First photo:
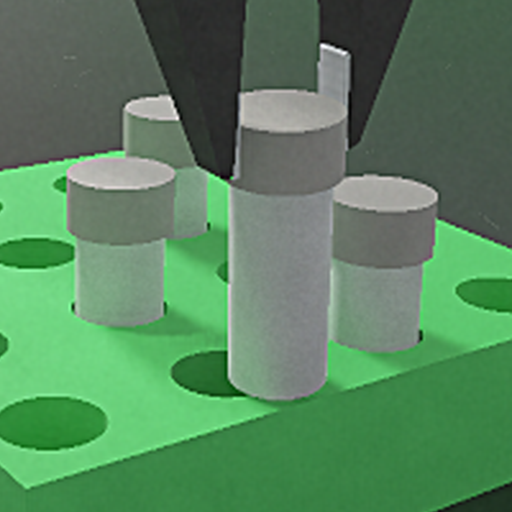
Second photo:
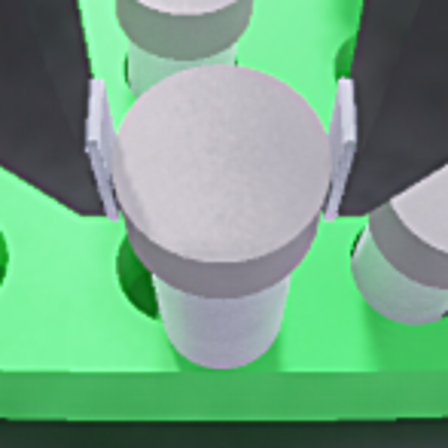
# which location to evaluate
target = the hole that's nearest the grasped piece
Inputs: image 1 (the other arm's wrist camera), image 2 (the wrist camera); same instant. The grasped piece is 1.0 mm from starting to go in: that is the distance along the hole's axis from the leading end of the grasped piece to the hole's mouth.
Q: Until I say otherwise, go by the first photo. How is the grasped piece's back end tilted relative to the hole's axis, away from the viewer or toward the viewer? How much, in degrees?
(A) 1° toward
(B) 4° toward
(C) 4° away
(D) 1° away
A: B

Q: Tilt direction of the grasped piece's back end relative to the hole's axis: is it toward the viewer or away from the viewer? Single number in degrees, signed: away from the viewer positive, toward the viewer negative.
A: -4

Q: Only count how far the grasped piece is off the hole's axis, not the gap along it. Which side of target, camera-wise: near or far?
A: Near.

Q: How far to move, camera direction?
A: 3.1 mm away from the camera.
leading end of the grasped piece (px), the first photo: (277, 377)
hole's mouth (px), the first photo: (223, 373)
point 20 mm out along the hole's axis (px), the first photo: (226, 293)
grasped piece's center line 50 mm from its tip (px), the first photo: (281, 175)
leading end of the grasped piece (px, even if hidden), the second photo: (221, 311)
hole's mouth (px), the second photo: (179, 264)
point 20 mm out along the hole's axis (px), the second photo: (182, 220)
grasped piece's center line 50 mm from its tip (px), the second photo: (221, 207)
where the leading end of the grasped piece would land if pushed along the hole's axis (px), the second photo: (221, 313)
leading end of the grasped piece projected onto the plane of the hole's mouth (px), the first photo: (277, 381)

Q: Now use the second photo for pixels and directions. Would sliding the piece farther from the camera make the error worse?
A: No

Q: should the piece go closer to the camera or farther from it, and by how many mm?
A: farther from the camera, 9.0 mm
